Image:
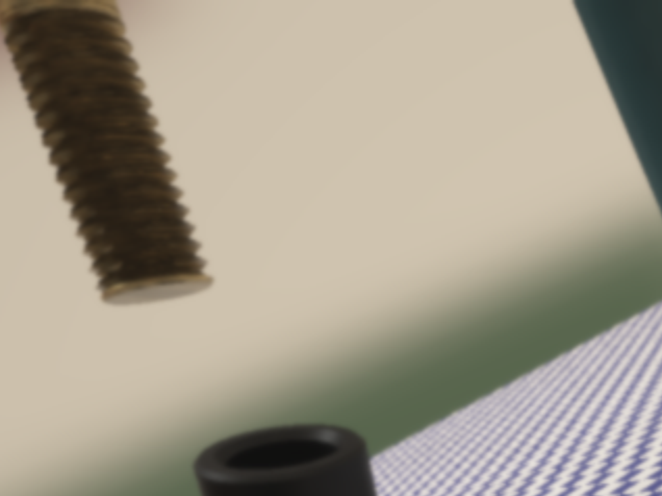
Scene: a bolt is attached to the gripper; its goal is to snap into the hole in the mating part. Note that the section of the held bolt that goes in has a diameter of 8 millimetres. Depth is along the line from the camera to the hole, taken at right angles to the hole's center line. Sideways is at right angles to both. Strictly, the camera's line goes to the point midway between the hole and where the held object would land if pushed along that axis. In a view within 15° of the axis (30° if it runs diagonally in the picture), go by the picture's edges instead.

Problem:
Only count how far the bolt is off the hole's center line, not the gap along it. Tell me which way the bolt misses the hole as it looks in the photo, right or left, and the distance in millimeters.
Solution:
Left, 5.4 millimeters
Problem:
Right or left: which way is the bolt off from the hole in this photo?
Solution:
It's off to the left.
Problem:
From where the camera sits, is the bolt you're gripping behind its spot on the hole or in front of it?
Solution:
Behind
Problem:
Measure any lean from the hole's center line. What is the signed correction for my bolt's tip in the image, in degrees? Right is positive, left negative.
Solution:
-4°
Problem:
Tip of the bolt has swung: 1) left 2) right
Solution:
2
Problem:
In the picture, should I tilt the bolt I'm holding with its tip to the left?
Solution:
Yes
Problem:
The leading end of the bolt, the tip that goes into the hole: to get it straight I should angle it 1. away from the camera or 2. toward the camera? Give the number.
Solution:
1
